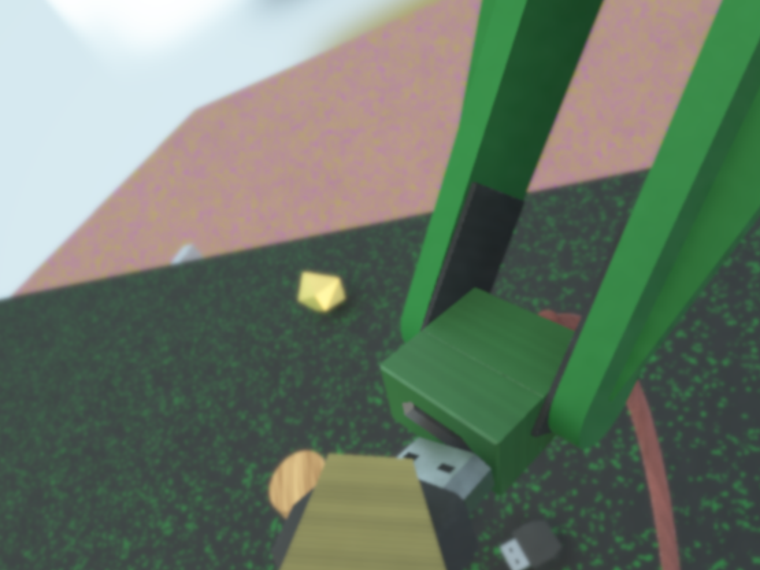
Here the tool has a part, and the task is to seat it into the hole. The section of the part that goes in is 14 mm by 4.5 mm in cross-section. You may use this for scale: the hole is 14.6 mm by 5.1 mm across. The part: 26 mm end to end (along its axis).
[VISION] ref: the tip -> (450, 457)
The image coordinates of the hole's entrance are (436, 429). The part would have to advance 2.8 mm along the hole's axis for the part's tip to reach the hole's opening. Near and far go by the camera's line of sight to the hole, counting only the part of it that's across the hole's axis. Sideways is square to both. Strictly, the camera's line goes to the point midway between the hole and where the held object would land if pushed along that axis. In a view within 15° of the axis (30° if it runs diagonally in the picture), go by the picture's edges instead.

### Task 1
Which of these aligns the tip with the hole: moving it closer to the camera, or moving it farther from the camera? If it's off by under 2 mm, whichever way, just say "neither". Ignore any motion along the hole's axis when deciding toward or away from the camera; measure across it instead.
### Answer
Farther

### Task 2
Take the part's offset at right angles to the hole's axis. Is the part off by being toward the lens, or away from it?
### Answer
Toward the lens, 3.1 mm.

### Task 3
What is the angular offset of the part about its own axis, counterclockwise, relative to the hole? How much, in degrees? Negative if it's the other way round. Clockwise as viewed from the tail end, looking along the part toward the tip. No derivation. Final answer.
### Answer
18

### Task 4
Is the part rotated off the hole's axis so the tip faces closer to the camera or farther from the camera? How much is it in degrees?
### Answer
12° farther

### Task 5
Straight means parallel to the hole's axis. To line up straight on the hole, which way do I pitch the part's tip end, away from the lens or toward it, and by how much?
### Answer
Toward the lens, 12°

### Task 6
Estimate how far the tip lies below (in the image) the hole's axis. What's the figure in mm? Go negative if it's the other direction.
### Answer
4.2

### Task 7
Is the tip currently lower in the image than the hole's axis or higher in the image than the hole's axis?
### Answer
Lower

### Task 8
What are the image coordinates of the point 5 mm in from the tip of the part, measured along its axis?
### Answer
(428, 478)

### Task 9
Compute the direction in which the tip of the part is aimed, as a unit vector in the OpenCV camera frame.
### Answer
[0.68, -0.43, 0.59]

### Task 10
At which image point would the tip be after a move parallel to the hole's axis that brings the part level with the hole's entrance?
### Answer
(462, 444)

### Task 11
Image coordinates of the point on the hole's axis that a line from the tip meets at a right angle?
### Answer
(424, 440)
